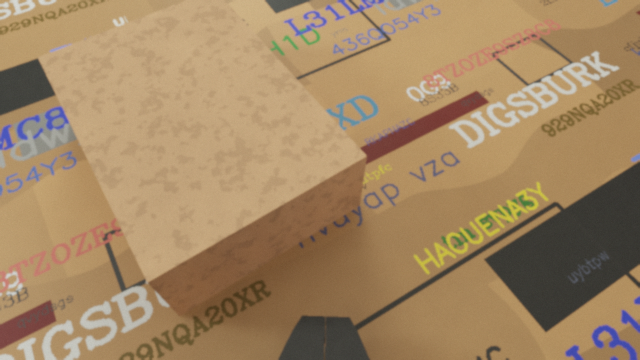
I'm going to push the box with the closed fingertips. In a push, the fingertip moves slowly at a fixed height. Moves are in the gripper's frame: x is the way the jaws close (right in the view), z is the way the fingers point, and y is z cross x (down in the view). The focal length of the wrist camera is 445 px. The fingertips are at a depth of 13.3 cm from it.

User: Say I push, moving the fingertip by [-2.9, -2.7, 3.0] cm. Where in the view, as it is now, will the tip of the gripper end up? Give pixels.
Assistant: [245, 206]

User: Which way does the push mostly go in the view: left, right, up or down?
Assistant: up

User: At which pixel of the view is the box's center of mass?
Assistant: [199, 131]

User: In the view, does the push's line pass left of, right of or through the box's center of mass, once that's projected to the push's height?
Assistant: Through it

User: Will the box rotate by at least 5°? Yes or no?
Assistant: No
